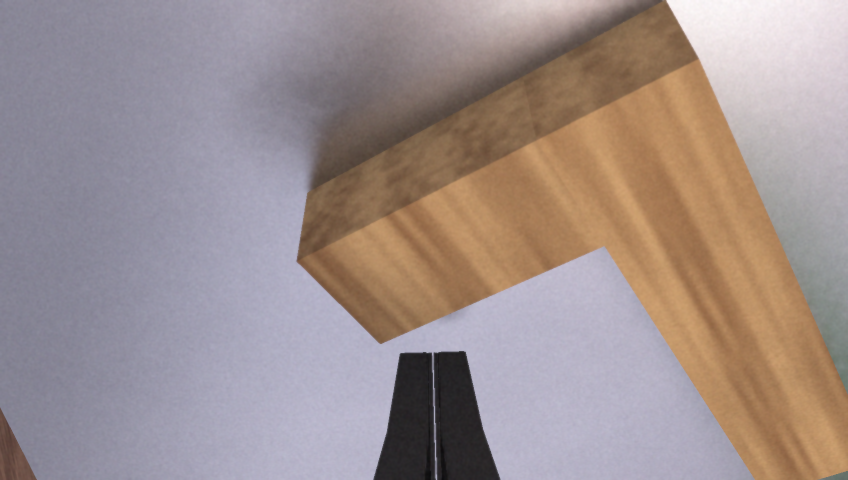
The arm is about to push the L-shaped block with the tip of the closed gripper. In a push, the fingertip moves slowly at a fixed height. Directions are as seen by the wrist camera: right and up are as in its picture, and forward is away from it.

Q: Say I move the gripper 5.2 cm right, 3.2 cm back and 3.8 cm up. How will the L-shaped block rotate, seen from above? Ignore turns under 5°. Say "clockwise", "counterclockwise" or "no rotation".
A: clockwise

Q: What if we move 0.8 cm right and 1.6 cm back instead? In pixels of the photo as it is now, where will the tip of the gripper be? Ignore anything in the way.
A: (484, 396)

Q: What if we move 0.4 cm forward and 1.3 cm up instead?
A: (433, 307)
